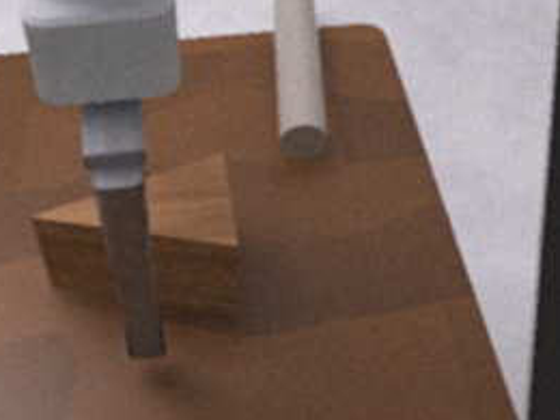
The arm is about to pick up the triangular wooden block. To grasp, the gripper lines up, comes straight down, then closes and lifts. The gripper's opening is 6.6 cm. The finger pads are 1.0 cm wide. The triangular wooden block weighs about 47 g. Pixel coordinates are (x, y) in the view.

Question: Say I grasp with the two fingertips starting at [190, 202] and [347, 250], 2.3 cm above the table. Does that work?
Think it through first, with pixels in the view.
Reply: Way in: a finger hits the triangular wooden block at [180, 177].
Answer: No.
